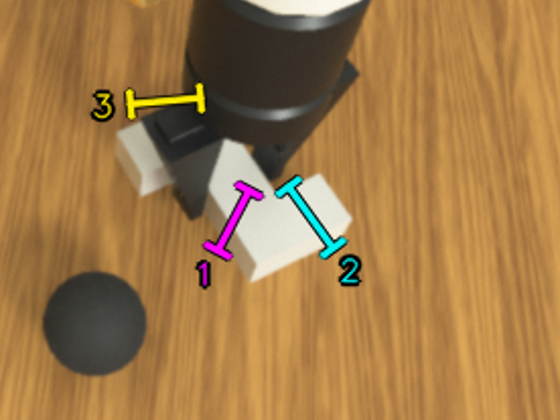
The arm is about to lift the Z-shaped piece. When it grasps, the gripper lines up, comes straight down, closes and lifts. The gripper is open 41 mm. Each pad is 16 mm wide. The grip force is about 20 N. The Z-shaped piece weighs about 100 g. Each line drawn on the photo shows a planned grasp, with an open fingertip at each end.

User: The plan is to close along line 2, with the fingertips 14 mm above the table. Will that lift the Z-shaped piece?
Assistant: Yes.
